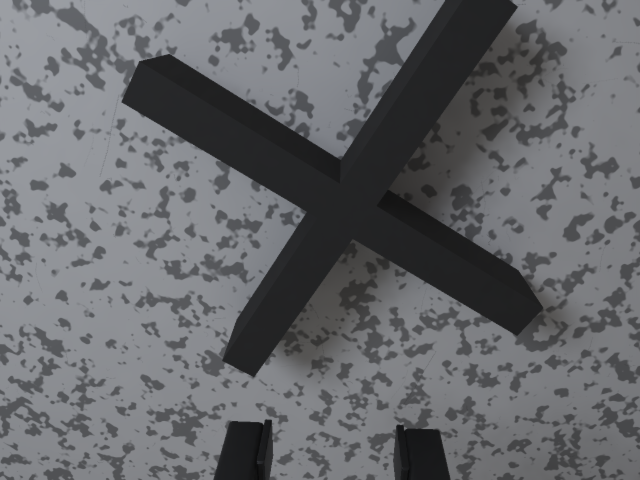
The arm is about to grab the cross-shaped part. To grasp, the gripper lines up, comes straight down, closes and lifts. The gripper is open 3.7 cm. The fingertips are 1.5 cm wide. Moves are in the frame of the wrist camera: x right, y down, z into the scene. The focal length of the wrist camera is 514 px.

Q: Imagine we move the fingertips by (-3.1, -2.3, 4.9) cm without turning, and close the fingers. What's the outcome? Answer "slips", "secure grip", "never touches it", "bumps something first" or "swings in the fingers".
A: secure grip

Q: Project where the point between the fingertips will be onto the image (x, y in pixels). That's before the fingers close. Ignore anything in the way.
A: (252, 335)

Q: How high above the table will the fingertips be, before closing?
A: 2.1 cm
